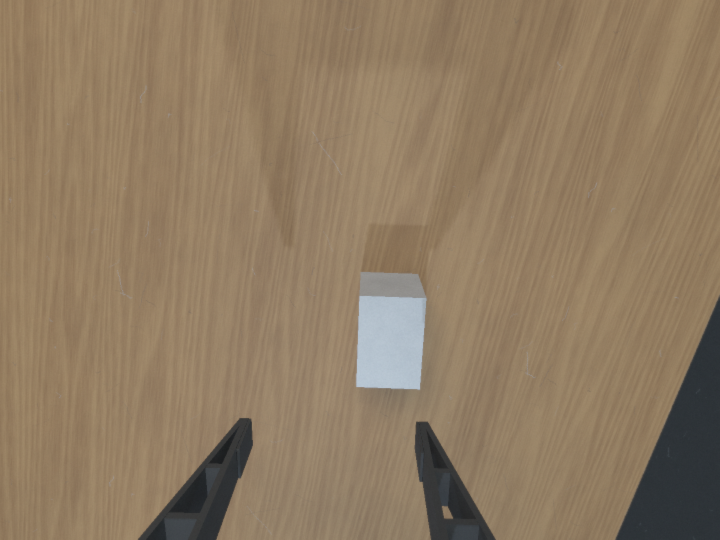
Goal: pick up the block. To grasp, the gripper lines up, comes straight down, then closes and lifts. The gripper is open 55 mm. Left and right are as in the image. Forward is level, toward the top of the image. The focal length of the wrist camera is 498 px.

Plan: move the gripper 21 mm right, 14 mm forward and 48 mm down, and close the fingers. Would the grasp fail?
No.

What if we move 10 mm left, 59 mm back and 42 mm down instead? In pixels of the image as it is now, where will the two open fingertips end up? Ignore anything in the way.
[259, 491] and [381, 493]

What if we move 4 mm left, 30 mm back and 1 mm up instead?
[244, 507] and [400, 510]
